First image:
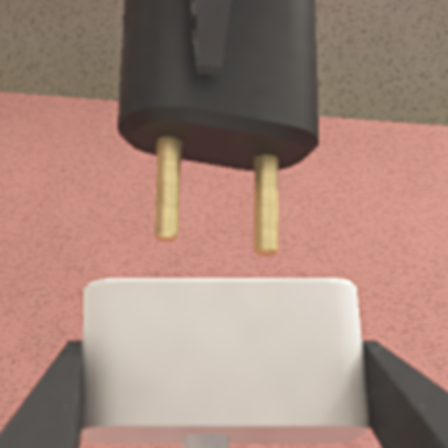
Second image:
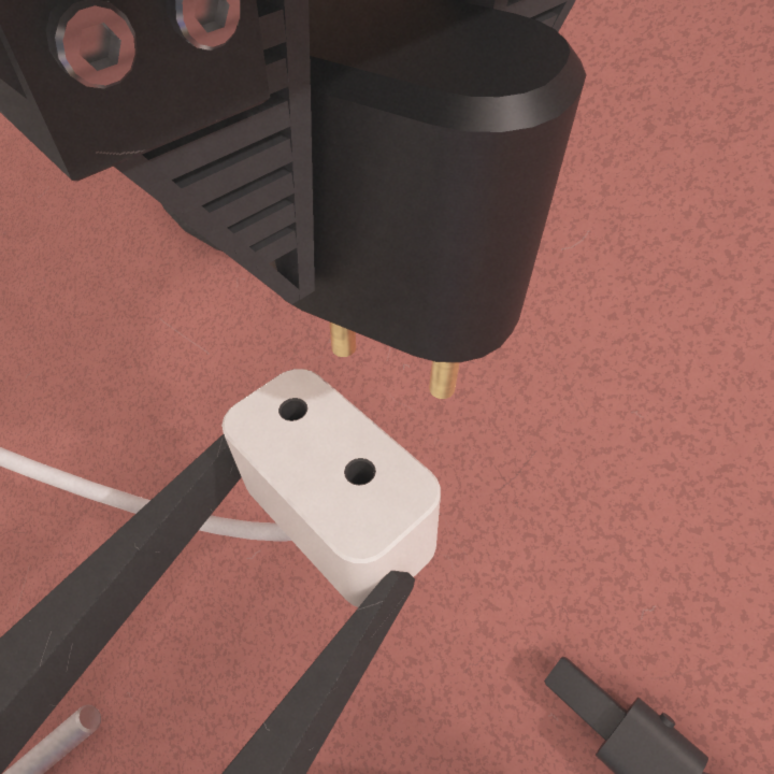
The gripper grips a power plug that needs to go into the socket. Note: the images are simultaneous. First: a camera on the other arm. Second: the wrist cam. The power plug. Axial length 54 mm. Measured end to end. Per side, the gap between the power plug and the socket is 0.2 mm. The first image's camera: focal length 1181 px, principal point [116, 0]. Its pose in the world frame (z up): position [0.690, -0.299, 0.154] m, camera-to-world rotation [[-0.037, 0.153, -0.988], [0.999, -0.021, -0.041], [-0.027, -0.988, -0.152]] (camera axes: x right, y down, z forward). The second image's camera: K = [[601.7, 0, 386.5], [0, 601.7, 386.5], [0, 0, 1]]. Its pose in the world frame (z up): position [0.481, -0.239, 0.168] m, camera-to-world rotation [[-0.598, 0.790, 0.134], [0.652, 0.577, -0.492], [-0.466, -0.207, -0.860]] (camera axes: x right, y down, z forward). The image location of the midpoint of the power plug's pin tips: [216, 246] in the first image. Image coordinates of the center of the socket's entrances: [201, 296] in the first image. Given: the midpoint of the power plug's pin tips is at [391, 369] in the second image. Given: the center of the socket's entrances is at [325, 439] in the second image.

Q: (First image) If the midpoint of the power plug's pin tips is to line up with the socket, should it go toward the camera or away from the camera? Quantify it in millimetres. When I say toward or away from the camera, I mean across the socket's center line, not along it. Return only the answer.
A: toward, 13.6 mm
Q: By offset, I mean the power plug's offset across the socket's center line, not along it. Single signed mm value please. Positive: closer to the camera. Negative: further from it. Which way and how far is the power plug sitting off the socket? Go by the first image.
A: -13.6
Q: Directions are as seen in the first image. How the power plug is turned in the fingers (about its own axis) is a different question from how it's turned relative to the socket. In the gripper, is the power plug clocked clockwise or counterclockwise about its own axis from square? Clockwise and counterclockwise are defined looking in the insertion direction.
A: counterclockwise
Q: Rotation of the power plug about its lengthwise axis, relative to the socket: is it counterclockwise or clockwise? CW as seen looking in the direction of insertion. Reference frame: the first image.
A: counterclockwise
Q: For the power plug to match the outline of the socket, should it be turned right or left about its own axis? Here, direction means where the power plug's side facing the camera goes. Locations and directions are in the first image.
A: left
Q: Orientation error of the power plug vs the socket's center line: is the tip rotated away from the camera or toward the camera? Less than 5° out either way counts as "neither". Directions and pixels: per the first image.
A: neither
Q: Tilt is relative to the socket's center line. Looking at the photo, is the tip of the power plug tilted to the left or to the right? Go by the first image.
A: To the left.
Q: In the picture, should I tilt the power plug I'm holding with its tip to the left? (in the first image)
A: No
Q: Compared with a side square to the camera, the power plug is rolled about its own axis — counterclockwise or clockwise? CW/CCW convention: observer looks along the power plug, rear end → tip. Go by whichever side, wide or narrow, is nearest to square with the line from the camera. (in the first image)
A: counterclockwise
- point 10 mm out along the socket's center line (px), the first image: [199, 235]
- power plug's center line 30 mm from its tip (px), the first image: [219, 88]
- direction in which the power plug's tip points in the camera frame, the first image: [-0.05, 0.89, -0.46]
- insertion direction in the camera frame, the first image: [0.00, 0.89, -0.46]
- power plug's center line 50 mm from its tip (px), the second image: [401, 75]
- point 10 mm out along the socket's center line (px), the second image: [318, 405]
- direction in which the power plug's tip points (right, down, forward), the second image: [-0.01, 0.60, 0.80]
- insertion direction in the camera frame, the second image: [0.03, 0.63, 0.78]
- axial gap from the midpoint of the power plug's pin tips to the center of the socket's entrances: 11.8 mm
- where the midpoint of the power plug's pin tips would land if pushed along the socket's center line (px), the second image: [392, 410]
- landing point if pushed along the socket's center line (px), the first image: [219, 314]
